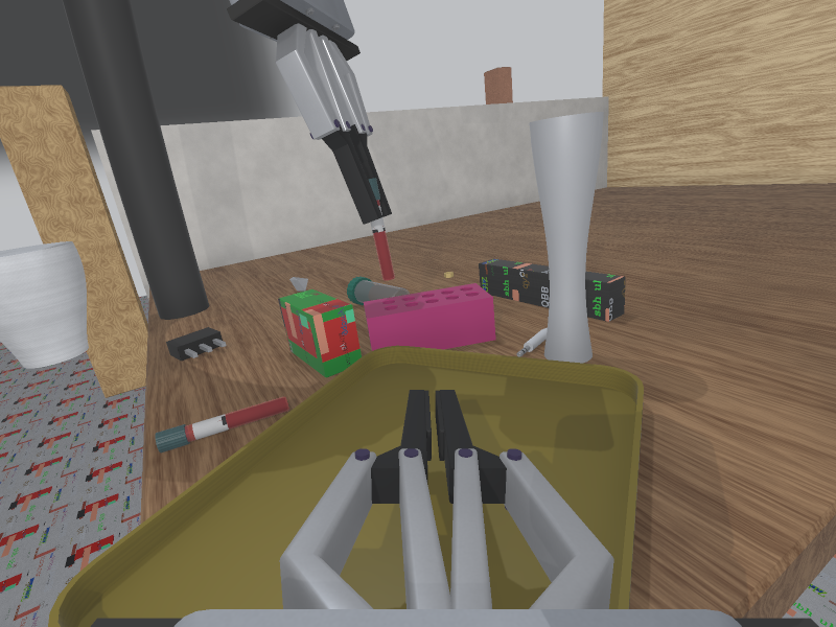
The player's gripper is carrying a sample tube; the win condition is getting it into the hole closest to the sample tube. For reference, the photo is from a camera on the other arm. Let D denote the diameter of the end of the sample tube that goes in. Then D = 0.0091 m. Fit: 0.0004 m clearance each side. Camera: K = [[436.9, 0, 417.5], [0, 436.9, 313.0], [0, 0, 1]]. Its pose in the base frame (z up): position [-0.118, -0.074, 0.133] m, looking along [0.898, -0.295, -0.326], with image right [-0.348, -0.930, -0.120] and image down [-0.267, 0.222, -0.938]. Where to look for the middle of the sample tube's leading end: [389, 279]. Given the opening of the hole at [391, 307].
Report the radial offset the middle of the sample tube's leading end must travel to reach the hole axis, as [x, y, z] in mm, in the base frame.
[1.3, 1.3, 0.0]
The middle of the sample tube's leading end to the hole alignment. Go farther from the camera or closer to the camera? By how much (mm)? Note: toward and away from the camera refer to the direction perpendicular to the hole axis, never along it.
Hard to tell from this view: somewhere between 7.0 mm closer and 4.0 mm farther. I'd look again from closer, or from another side.
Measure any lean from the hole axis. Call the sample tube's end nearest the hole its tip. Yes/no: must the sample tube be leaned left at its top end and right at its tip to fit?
no
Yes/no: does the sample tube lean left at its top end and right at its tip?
yes
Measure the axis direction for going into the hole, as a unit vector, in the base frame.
[0.00, 0.00, -1.00]
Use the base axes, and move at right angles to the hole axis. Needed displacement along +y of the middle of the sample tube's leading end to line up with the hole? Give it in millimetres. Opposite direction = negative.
+1.3
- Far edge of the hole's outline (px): [390, 305]
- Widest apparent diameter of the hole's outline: 13 px
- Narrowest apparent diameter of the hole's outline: 4 px
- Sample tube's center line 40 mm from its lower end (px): [377, 223]
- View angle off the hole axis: 72°
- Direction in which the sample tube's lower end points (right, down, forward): [0.18, 0.94, 0.28]
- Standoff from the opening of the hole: 21.9 mm
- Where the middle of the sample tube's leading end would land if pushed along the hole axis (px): [393, 307]
